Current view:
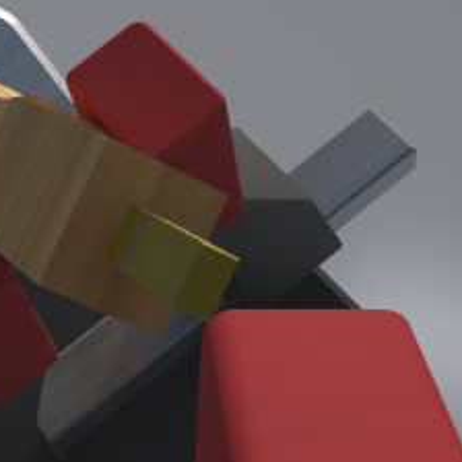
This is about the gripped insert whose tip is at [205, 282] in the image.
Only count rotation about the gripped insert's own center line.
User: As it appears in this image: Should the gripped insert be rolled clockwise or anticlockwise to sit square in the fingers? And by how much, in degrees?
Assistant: 28 degrees clockwise
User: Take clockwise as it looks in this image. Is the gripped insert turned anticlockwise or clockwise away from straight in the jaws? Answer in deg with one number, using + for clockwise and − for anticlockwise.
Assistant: -28
